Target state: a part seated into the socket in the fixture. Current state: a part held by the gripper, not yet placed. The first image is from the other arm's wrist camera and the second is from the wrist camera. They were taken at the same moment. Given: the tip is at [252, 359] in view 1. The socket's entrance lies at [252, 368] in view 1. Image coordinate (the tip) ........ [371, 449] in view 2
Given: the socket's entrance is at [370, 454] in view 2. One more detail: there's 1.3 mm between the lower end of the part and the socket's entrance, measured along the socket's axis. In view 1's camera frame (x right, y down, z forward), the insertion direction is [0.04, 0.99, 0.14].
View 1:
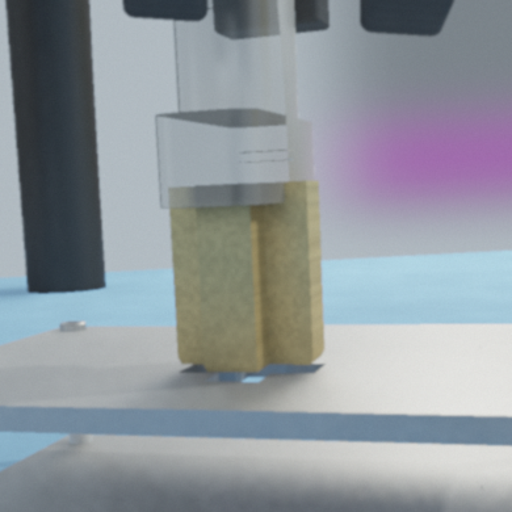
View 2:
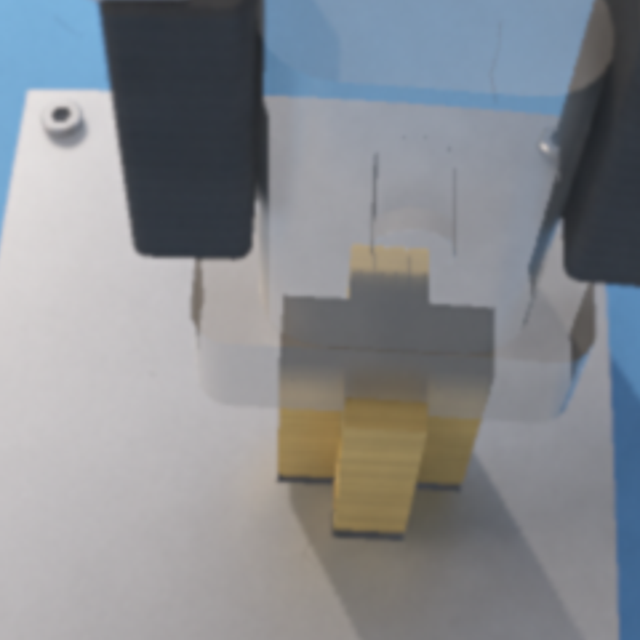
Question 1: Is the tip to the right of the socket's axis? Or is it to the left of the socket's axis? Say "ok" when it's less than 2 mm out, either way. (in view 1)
ok
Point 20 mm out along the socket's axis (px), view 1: [246, 239]
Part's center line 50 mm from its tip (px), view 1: [236, 29]
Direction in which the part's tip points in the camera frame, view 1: [0.05, 0.99, 0.14]
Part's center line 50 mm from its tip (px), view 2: [407, 206]
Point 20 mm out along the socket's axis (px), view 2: [382, 374]
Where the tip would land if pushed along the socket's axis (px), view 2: [370, 454]
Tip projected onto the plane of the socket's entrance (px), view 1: [252, 368]
